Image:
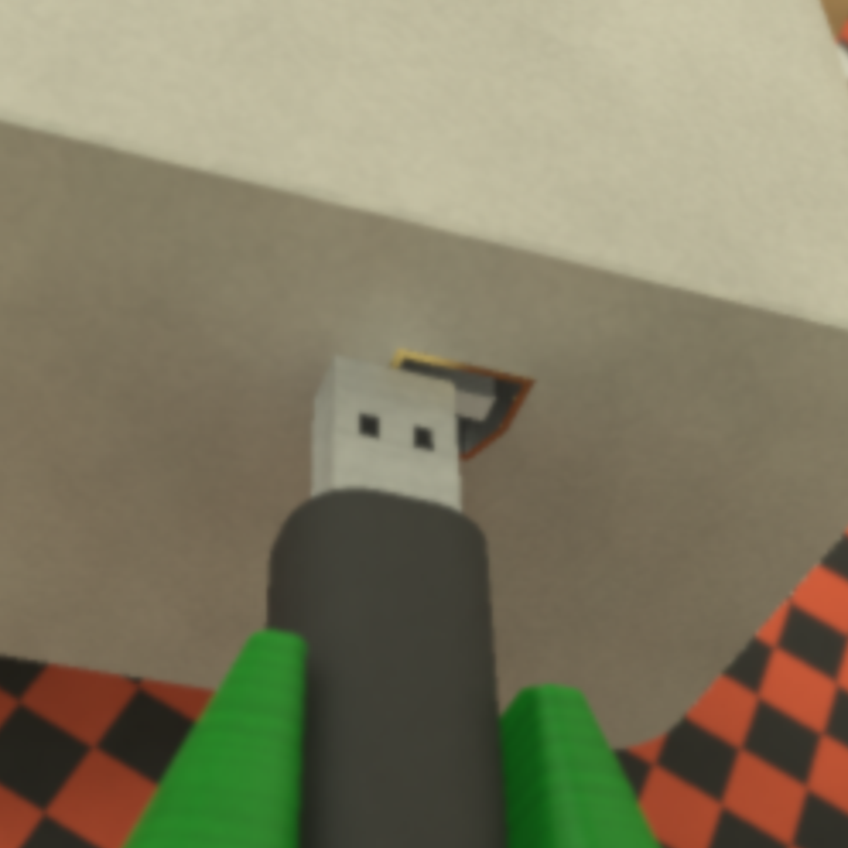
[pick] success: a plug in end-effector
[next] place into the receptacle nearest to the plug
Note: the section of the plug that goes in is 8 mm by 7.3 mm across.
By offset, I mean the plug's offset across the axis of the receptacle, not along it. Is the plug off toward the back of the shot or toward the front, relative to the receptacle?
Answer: Toward the front
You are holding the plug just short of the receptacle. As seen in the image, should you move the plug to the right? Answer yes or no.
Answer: Yes
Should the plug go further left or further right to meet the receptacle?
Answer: right
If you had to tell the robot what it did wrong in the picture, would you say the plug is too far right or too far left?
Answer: I'd say it's too far left.
